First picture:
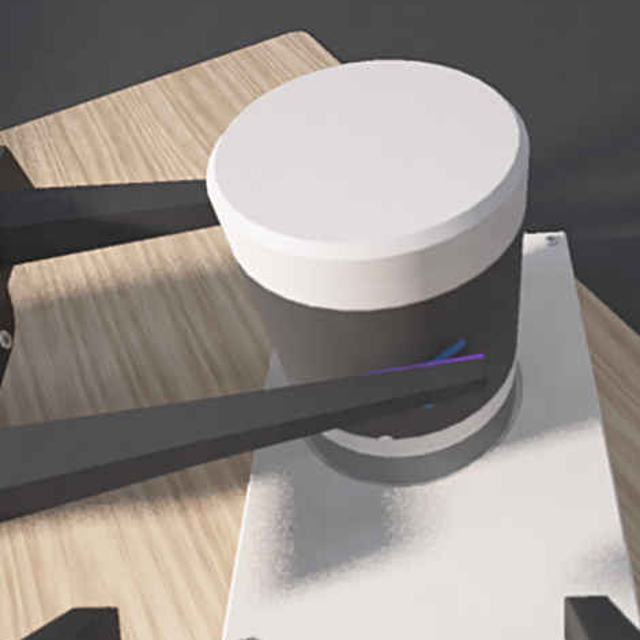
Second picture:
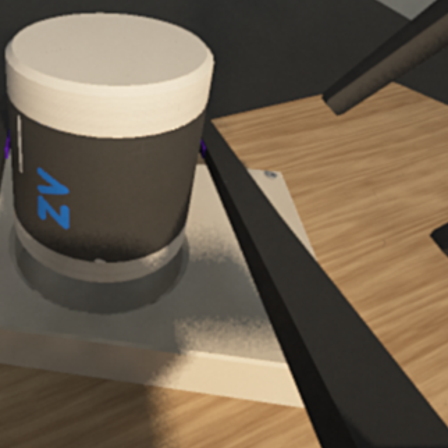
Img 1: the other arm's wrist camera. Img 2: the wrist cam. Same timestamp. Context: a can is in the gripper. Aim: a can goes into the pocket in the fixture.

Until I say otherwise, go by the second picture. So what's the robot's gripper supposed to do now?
It's lined up and straight, so guide it straight in.
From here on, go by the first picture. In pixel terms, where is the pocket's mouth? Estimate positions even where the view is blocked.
[406, 384]
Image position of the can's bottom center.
[403, 364]
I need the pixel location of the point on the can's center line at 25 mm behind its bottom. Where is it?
[393, 301]
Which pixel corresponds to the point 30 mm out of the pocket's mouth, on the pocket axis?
[394, 313]
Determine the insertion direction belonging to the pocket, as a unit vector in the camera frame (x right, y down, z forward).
[0.07, 0.57, 0.82]
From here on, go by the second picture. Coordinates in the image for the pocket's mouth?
[98, 237]
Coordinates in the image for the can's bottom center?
[98, 218]
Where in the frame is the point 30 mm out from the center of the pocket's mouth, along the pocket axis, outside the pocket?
[100, 173]
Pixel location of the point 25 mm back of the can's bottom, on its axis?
[101, 163]
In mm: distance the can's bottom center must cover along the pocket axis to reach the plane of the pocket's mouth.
9.4 mm
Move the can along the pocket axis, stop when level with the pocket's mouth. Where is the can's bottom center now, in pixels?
[98, 237]
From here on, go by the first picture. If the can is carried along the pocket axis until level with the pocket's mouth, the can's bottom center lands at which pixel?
[407, 384]
